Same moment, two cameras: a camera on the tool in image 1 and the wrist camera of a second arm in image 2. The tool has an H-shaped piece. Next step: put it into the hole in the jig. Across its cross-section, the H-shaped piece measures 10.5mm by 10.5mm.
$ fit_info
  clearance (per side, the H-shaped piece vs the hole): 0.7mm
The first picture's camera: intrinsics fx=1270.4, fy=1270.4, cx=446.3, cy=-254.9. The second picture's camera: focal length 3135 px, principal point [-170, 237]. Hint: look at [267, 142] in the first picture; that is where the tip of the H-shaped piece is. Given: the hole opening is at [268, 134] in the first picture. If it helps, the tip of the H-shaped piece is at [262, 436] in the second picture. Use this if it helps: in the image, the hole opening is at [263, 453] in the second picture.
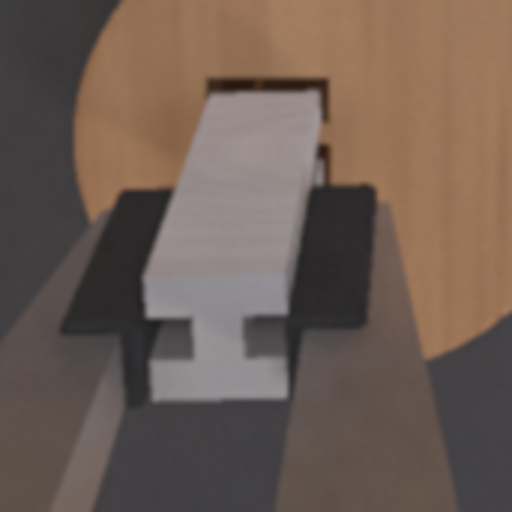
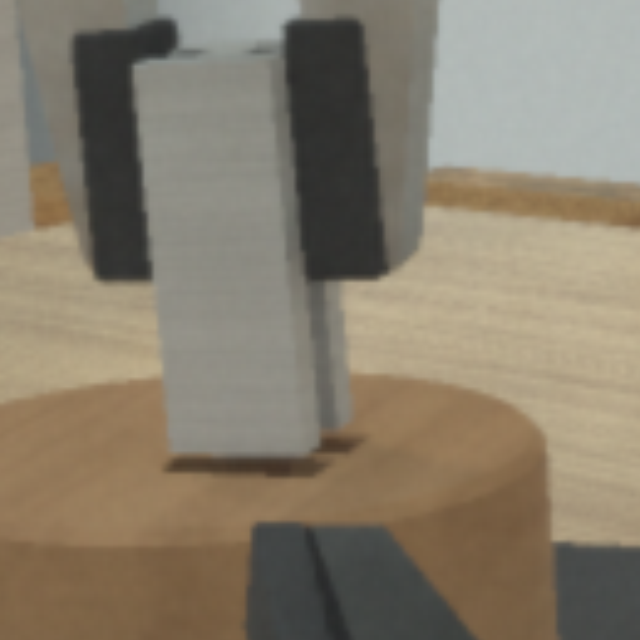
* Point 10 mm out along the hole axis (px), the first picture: [253, 191]
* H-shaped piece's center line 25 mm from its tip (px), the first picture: [227, 303]
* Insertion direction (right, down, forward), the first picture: [0.00, -0.22, 0.98]
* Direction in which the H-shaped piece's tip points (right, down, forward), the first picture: [-0.01, -0.20, 0.98]
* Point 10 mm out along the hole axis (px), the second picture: [254, 323]
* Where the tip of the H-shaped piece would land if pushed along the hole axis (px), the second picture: [263, 453]
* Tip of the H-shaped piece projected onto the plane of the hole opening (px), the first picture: [269, 135]

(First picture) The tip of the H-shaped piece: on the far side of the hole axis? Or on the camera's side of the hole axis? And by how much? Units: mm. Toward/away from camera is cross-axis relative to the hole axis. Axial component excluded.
Far side, 0.1 mm

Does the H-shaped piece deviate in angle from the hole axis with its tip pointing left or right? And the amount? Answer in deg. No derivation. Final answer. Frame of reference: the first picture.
Left, 0.7°

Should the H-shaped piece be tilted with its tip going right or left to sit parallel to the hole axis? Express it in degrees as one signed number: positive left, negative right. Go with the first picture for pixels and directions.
-0.7
